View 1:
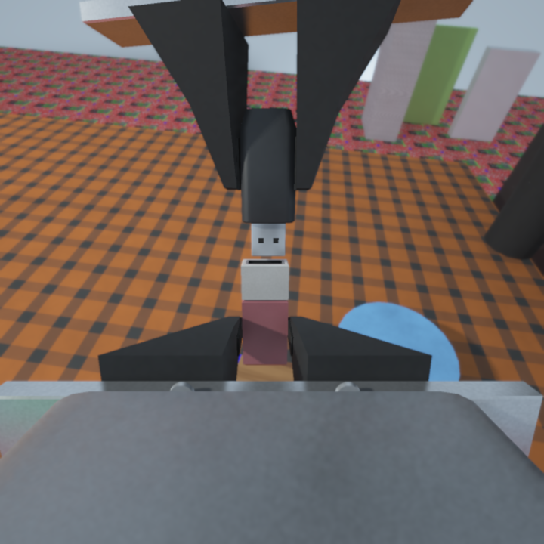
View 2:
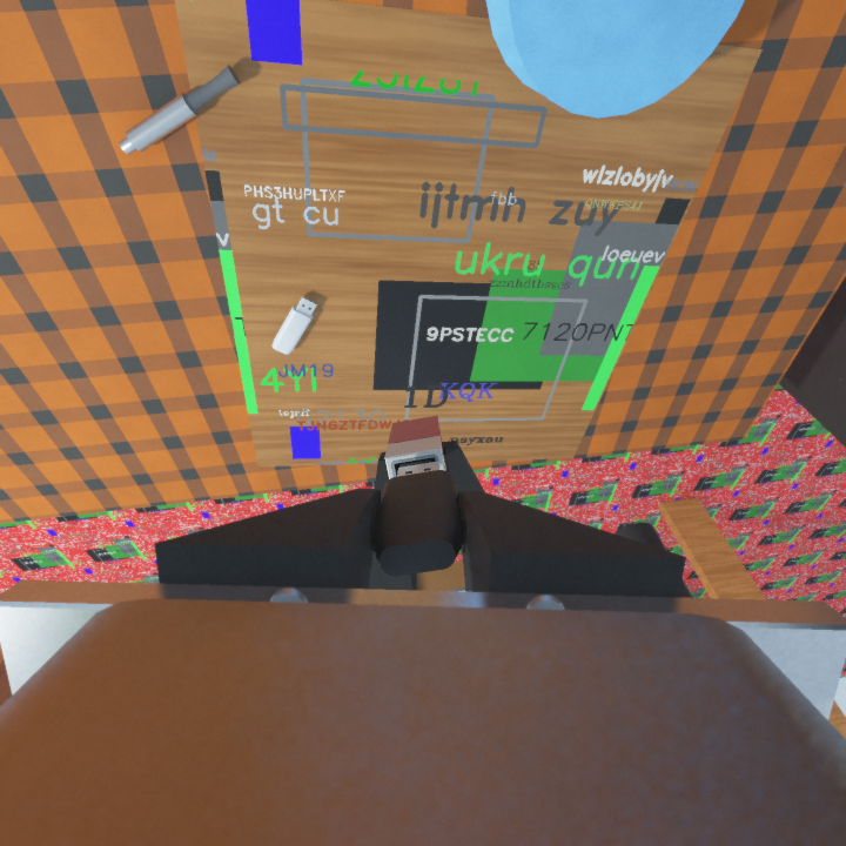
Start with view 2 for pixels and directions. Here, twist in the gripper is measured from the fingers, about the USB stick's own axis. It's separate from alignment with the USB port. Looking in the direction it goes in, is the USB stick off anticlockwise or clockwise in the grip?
anticlockwise
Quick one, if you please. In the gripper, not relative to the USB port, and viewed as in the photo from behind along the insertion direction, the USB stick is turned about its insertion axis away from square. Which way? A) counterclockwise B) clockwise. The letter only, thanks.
A
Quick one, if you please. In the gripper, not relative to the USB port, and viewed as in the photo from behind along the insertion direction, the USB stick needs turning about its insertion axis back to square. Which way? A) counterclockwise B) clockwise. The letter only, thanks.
B
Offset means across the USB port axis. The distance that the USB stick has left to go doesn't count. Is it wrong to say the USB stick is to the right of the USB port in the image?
No
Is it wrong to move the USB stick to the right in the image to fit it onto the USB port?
Yes
